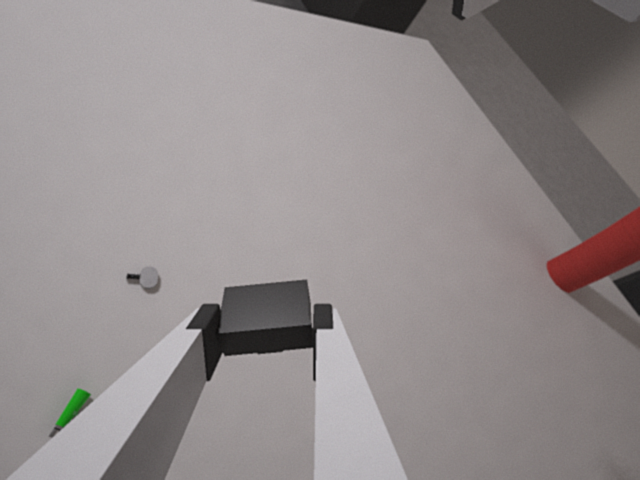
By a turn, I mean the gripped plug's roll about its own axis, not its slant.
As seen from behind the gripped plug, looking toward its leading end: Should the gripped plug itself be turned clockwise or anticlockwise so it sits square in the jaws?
clockwise
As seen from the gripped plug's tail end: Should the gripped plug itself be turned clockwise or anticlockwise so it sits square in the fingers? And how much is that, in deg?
5 degrees clockwise
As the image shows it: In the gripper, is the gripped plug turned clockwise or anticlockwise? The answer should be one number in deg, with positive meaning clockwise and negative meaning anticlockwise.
-5
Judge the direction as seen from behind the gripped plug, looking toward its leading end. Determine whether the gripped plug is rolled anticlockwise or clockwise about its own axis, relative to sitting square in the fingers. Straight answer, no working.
anticlockwise
